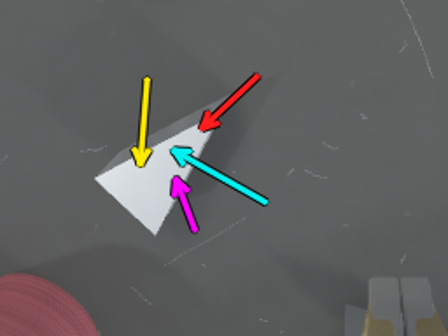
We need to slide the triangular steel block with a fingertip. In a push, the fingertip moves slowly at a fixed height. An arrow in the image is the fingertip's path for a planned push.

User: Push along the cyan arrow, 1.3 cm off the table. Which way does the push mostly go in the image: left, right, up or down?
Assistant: left

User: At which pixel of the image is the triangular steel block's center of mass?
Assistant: (164, 163)

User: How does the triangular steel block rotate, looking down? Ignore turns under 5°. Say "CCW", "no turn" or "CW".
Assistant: CCW
